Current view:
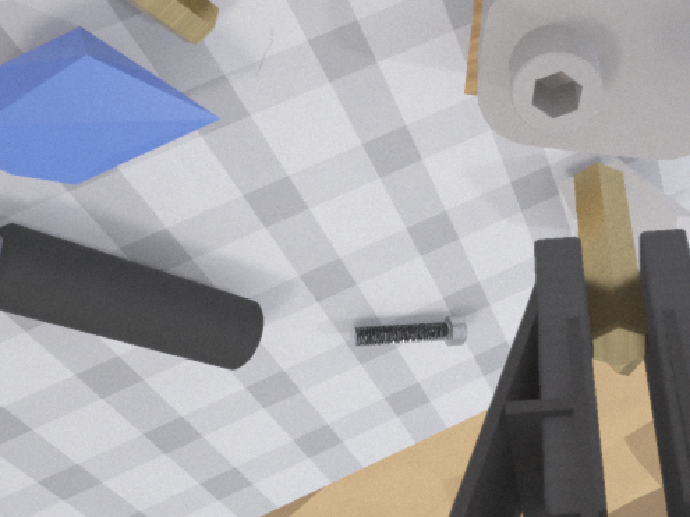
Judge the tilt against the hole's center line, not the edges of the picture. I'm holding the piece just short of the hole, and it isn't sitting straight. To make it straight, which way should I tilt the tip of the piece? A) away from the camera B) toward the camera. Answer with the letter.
A

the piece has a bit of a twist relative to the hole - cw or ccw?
ccw

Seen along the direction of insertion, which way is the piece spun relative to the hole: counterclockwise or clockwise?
It's spun counterclockwise.

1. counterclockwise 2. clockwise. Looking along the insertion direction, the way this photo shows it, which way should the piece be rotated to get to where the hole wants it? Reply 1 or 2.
2

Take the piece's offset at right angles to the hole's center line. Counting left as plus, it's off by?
-5.0 mm
